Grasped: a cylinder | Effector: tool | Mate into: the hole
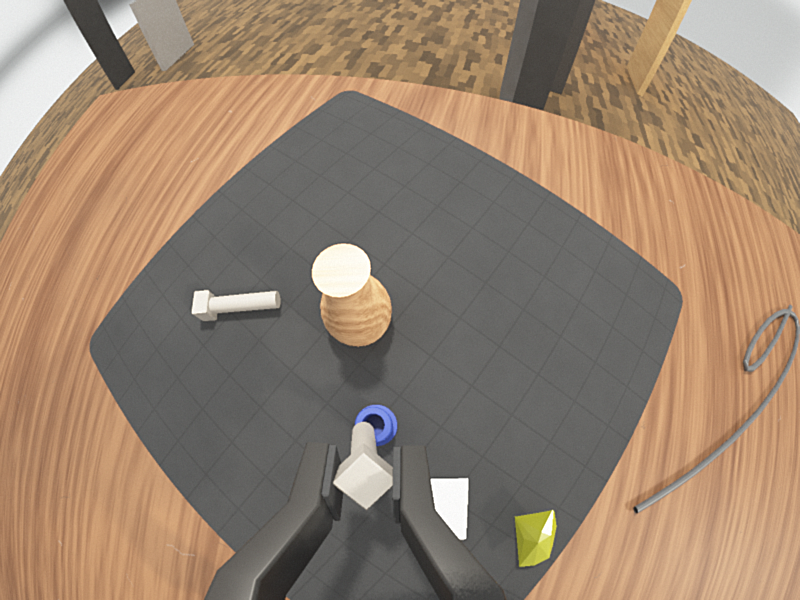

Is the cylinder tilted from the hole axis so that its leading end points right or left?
Left
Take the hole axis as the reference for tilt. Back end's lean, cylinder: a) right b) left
a
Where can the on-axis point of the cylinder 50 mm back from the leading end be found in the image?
(365, 481)
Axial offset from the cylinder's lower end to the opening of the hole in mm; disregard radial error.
Can't tell exactly when looking along the axis: about 3 to 20 mm. A side view would settle it.
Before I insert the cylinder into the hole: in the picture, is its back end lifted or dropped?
Dropped
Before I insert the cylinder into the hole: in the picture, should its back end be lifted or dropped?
Lifted
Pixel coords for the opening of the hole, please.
(373, 424)
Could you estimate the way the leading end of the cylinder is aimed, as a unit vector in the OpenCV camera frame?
[-0.12, 0.08, 0.99]
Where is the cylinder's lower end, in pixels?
(363, 432)
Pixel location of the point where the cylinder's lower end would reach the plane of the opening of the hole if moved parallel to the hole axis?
(365, 432)
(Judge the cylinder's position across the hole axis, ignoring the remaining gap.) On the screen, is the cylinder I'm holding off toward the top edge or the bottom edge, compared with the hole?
bottom
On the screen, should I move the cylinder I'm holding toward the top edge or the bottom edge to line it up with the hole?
top
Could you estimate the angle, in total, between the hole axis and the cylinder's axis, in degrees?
18°
